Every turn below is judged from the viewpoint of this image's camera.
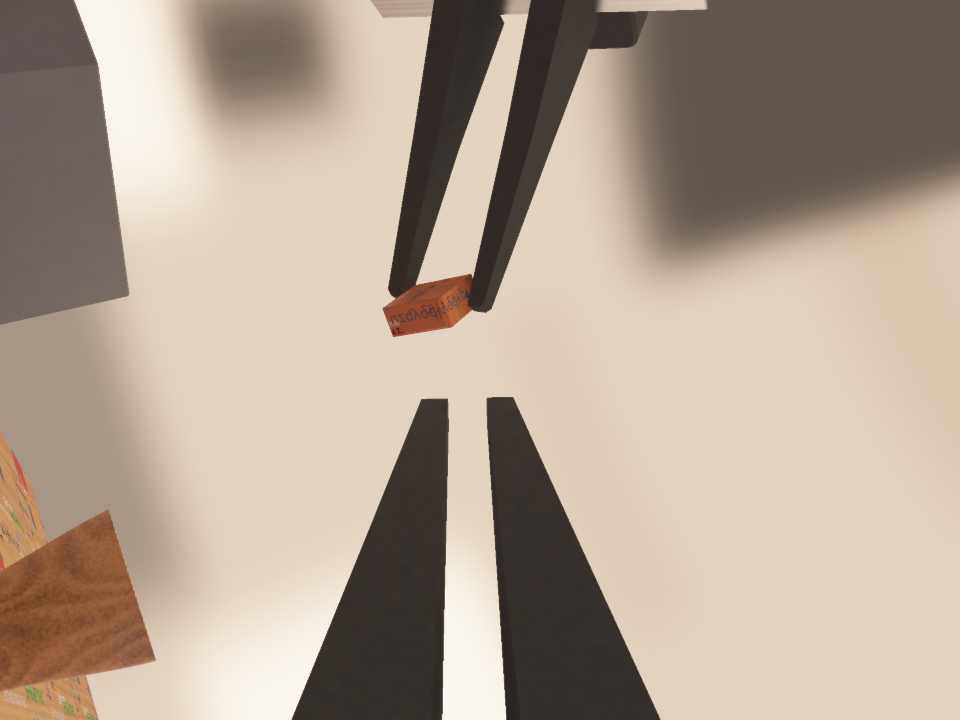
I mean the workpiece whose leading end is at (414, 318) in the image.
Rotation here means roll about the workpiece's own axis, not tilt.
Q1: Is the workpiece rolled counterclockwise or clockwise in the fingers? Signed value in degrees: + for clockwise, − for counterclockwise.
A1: -17

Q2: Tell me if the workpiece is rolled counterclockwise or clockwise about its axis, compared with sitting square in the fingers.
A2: counterclockwise
